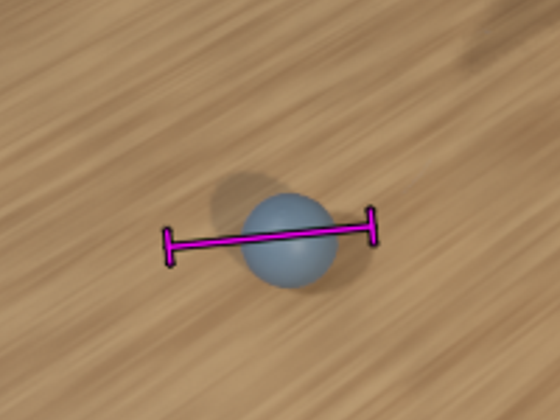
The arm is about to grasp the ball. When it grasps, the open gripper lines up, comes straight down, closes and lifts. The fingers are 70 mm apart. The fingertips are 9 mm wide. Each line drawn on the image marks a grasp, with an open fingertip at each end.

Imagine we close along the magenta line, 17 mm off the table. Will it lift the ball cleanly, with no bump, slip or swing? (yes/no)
yes
